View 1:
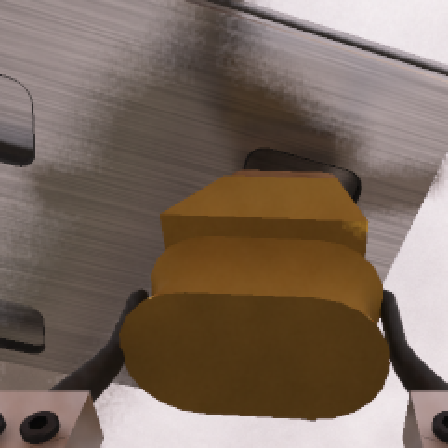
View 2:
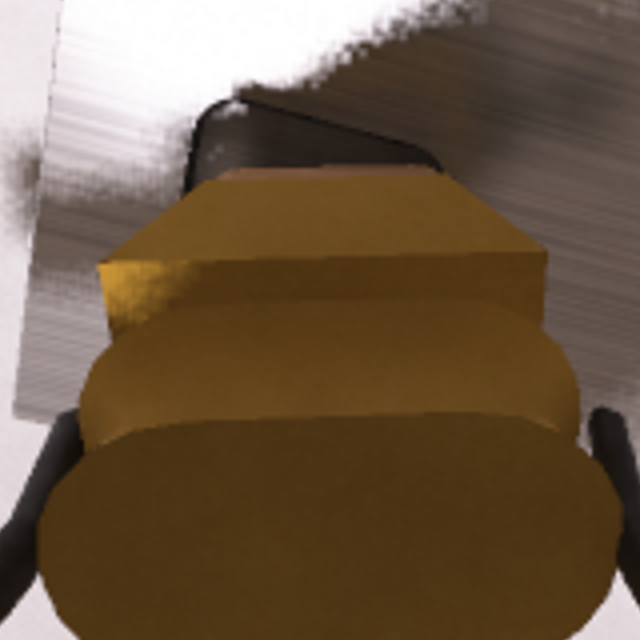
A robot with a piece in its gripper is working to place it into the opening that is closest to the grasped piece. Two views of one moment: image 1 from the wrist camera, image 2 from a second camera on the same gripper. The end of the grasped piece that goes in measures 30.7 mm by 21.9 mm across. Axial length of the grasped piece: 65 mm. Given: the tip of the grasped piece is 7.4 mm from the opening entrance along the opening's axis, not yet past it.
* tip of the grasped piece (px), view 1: (285,206)
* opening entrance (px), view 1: (297,198)
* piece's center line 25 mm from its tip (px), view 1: (276,251)
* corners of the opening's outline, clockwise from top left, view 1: (251,146), (364,176), (337,244), (234,218)
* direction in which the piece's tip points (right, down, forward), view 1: [0.07, -0.59, 0.81]
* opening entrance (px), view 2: (309,213)
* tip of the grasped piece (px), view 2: (330,242)
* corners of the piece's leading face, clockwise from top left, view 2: (211,169), (442,164), (440,309), (226,315)
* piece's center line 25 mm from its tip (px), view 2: (332,335)
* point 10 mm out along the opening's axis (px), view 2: (305,238)
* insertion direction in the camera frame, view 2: [-0.03, -0.50, 0.87]
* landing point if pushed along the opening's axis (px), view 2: (333,223)
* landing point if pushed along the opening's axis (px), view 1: (286,193)

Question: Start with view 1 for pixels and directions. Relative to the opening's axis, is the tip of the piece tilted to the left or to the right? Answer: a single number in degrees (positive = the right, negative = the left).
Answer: 3

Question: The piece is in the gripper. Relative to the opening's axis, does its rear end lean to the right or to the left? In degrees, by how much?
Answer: 3° left

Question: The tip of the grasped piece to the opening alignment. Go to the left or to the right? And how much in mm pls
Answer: 3.3 mm right

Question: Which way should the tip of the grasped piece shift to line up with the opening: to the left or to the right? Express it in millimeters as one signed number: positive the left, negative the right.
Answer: -3.3

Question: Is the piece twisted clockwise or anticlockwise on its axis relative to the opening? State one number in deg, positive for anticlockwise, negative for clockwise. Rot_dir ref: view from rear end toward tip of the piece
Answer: 16

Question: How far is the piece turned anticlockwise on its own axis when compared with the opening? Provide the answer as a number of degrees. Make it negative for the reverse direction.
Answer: 16

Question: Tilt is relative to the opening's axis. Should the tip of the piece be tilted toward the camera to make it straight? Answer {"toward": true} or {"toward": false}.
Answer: {"toward": true}

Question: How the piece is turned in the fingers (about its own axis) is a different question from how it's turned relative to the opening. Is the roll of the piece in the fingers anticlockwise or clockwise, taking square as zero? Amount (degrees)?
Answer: 0°

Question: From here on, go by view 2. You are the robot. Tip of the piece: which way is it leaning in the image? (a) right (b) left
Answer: b
